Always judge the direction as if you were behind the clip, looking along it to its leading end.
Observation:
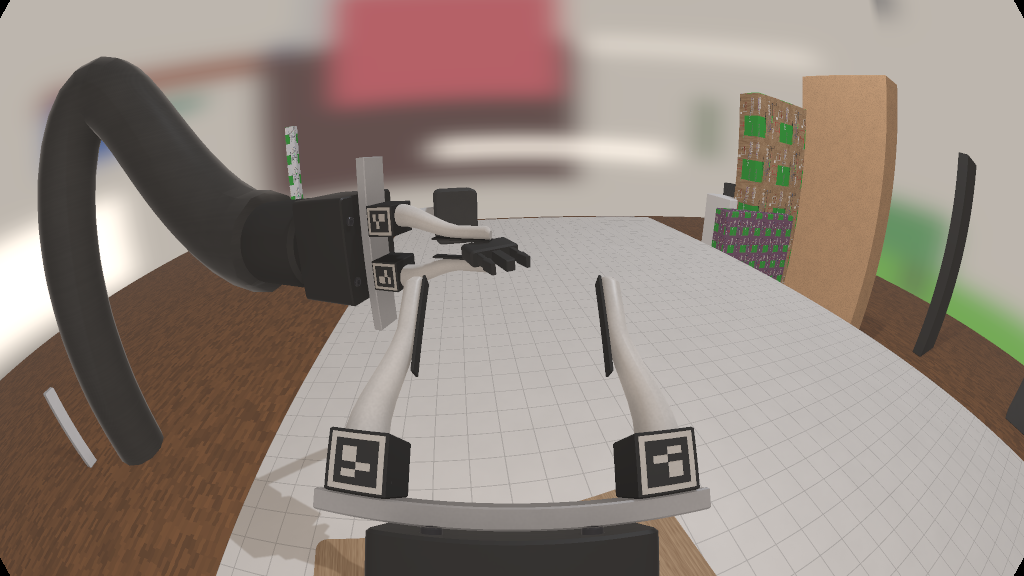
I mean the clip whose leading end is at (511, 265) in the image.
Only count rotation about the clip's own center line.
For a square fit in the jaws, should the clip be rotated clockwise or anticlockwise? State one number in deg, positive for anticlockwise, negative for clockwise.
4.0

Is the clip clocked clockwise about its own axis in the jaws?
Yes
